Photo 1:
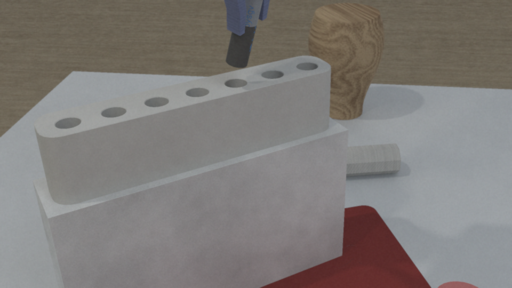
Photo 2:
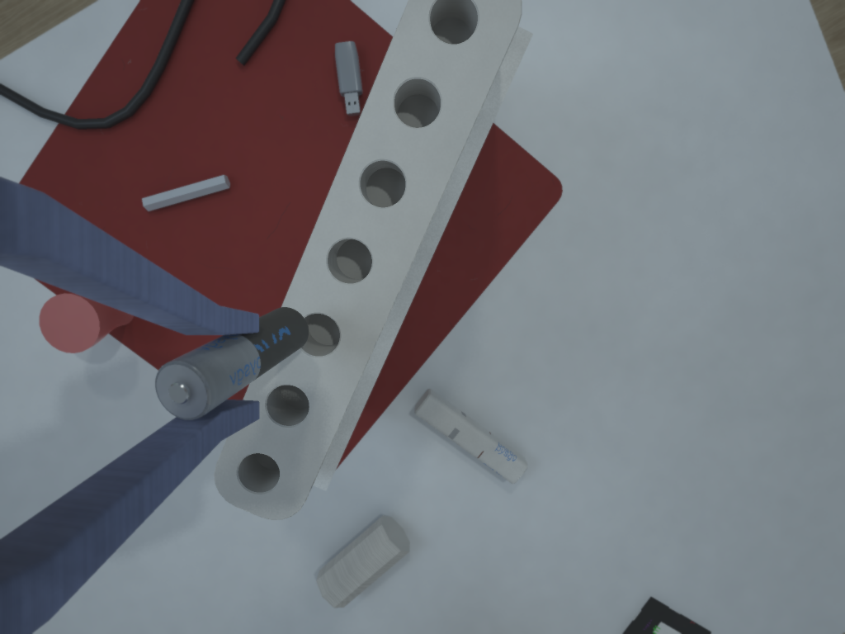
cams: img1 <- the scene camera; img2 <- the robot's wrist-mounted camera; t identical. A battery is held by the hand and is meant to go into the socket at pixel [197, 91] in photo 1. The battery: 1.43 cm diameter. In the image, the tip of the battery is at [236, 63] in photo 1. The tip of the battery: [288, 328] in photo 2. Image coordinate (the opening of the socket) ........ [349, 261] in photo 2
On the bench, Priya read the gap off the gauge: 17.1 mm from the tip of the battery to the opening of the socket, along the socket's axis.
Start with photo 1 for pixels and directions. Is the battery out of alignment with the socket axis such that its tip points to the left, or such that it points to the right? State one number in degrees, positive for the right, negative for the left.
-14
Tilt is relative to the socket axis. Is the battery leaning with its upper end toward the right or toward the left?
Its upper end is leaning toward the right.
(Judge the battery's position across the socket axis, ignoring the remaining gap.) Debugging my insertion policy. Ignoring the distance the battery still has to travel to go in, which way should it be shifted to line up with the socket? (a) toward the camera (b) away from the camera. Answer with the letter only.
a
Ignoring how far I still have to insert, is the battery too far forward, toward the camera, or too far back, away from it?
It's too far back.
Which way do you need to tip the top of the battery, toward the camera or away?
away
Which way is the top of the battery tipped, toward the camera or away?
toward
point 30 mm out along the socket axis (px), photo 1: [193, 48]
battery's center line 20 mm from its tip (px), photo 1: [242, 34]
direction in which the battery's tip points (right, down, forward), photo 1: [-0.22, 0.82, 0.52]
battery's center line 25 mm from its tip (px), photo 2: [243, 355]
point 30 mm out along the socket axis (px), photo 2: [334, 266]
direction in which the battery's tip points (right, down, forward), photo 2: [0.23, -0.26, 0.94]
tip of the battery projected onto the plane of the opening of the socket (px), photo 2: [300, 320]
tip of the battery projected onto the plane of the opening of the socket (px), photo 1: [237, 87]
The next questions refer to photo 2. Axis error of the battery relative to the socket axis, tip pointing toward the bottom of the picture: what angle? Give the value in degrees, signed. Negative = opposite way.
-6
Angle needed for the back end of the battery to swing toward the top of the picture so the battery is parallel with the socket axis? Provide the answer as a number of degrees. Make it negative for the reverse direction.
6
